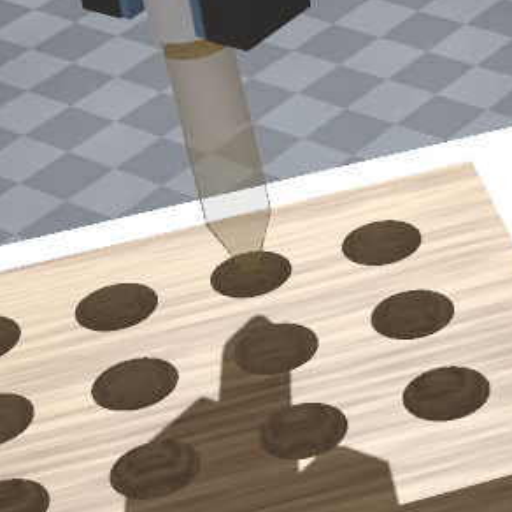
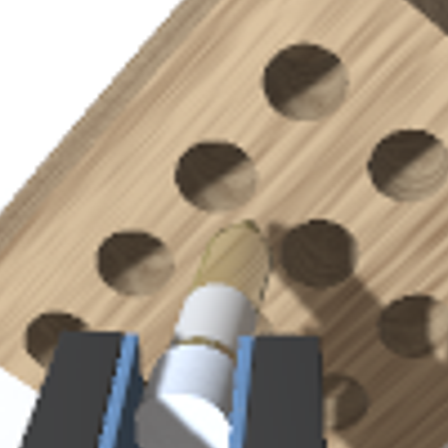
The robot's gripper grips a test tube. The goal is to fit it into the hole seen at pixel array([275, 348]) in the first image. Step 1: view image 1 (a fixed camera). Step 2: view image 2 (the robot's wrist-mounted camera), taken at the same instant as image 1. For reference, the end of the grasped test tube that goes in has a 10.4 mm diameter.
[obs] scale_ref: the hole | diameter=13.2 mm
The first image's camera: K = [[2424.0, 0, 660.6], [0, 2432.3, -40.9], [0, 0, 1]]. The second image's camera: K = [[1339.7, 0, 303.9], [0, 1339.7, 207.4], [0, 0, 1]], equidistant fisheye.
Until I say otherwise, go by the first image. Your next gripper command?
Tilt the test tube's rear end 3 degrees to the right and 5 degrees toward the viewer, pivoting on its tip. Move the test tube 2 mm to the right and 14 mm toward the viewer. Then slide it straight in.
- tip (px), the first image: (250, 266)
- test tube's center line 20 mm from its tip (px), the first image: (224, 155)
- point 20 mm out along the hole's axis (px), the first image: (257, 240)
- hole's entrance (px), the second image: (319, 254)
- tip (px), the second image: (248, 227)
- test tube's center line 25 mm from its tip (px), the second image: (221, 312)
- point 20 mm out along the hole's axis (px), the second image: (317, 323)
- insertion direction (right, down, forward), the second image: [0.02, -0.49, 0.87]
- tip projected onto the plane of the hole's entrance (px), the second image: (251, 206)
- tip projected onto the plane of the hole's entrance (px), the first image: (256, 300)
